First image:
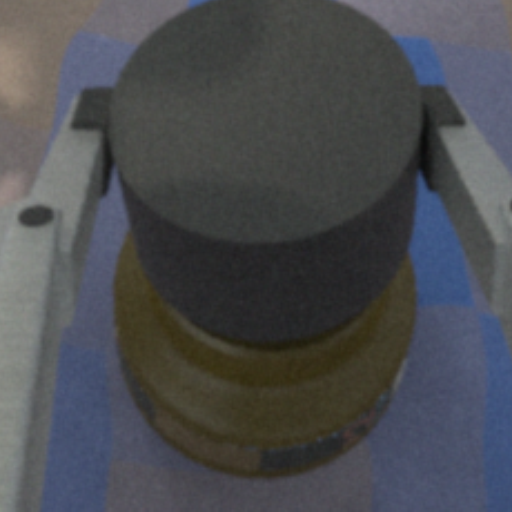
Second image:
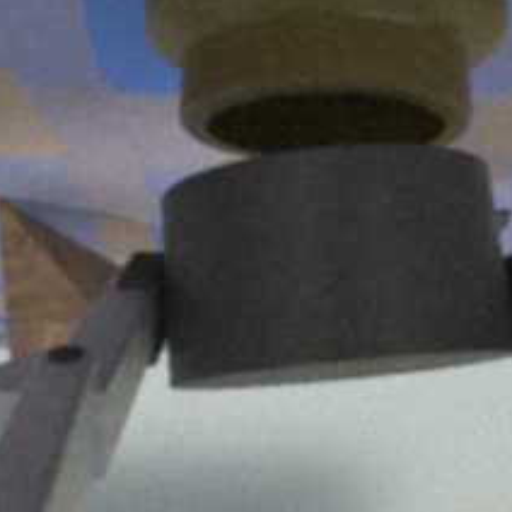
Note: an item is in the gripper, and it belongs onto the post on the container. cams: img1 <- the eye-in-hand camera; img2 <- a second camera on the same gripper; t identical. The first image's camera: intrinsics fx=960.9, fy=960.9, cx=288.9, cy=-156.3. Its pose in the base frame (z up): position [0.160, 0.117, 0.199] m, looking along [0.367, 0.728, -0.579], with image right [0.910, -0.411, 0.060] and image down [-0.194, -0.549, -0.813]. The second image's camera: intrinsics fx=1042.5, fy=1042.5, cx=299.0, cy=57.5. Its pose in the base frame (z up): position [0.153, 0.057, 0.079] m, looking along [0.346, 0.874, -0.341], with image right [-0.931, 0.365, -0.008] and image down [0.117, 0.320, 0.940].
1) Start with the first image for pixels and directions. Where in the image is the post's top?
(270,230)
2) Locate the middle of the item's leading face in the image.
(273,200)
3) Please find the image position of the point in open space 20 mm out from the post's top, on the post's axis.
(275,165)
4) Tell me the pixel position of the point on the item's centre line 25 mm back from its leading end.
(266,113)
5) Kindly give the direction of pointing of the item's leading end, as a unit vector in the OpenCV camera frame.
[0.04, 0.81, 0.58]
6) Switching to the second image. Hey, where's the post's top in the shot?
(325,129)
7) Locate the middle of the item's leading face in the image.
(325,188)
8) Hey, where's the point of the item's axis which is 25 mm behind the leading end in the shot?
(341,347)
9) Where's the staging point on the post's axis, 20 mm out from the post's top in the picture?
(325,251)
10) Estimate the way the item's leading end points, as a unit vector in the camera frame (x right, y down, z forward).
[-0.09, -0.94, 0.34]
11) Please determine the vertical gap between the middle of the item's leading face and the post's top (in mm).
10 mm
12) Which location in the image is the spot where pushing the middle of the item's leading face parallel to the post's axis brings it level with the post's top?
(325,129)
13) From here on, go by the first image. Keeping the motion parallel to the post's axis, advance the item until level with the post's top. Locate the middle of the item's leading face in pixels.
(270,230)
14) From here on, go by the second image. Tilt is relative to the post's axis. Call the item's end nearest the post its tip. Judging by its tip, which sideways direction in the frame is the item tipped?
Left
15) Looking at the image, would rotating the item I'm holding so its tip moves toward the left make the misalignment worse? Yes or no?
Yes
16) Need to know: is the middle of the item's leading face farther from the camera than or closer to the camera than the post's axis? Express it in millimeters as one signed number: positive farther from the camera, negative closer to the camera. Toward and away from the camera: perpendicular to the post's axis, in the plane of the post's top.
0
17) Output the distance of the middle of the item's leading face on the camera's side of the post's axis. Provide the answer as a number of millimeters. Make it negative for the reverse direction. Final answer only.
0
